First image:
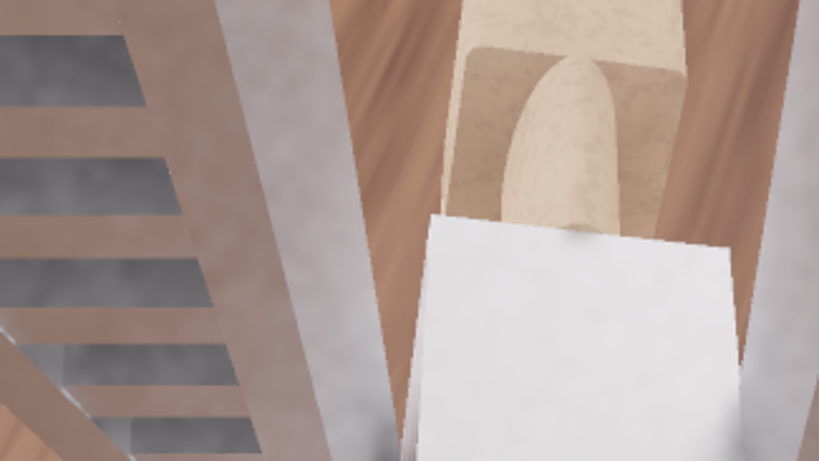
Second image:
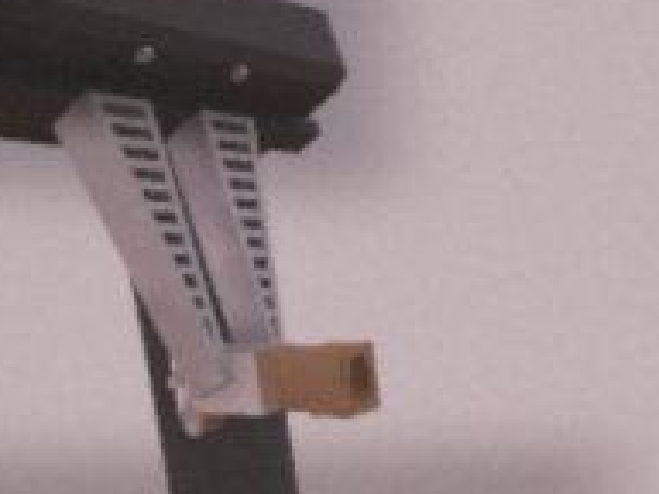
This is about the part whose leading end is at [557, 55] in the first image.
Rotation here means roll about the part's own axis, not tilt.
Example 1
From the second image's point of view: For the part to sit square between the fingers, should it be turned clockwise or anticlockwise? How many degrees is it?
8.4 degrees clockwise

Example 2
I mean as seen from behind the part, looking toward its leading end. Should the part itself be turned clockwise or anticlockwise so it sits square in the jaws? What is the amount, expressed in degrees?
8.4 degrees anticlockwise

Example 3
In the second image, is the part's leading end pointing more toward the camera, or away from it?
Toward
